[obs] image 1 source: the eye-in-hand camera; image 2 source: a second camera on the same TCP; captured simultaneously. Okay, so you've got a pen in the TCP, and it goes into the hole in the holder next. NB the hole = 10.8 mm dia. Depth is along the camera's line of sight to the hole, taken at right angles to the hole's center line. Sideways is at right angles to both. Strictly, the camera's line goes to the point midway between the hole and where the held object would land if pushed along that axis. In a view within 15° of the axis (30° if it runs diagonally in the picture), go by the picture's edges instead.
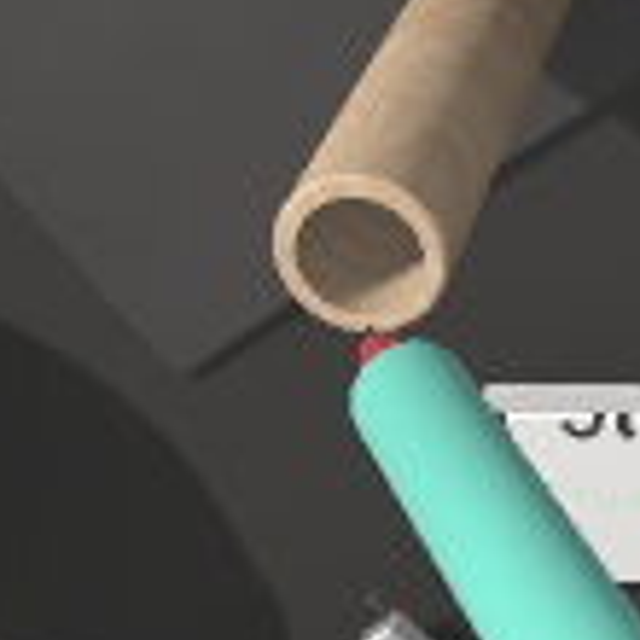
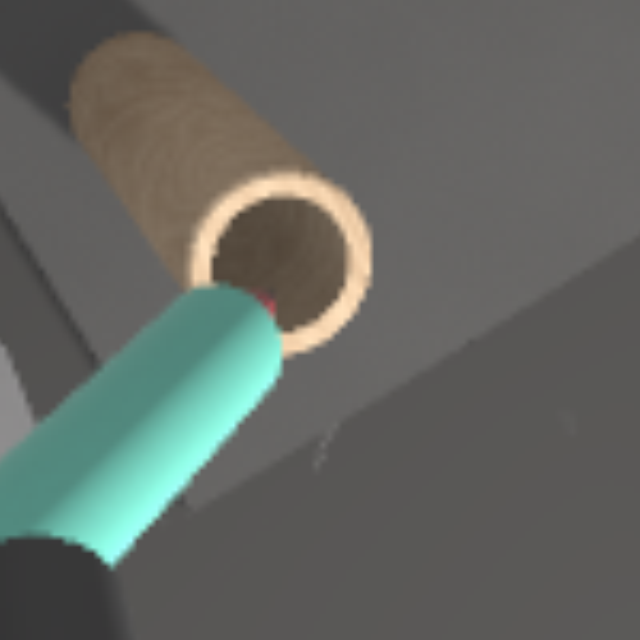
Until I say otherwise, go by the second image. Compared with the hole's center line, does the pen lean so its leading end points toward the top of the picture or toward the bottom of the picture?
up

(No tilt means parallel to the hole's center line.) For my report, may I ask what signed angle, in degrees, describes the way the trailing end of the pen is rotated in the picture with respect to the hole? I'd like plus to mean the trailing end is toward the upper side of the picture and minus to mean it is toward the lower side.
-4°

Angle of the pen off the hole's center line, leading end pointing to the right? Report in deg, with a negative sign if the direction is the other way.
29

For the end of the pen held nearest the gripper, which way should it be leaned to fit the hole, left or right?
right

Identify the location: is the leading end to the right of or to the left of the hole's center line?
left
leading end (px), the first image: (368, 331)
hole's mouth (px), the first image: (359, 257)
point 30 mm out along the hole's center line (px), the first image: (253, 470)
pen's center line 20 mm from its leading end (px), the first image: (443, 449)
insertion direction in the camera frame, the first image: [0.08, -0.62, 0.78]
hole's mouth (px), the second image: (280, 265)
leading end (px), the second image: (269, 295)
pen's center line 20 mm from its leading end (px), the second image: (179, 387)
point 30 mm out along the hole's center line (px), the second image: (386, 388)
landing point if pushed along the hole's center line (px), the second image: (238, 257)
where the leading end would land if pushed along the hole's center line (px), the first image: (400, 263)

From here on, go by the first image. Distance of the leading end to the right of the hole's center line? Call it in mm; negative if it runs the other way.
3

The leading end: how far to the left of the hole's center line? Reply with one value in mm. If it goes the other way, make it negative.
-3
